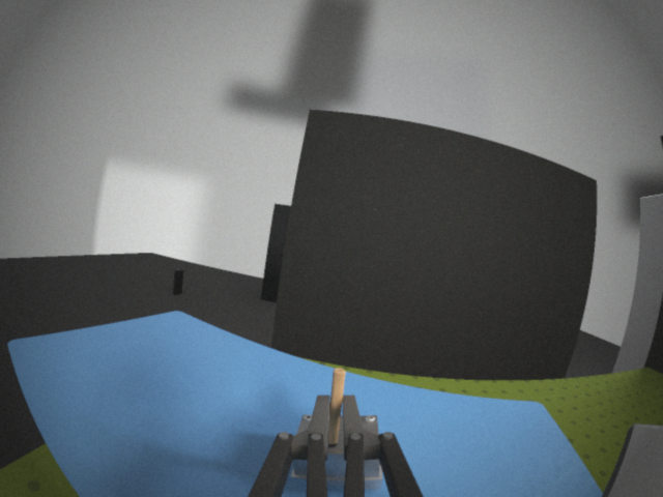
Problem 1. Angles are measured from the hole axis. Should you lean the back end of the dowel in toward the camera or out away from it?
toward
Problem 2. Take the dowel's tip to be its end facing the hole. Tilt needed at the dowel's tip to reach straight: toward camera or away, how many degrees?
Away, 3°
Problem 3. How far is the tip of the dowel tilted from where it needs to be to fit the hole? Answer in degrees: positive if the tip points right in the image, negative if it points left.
-7°
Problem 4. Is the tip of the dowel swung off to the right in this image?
No.
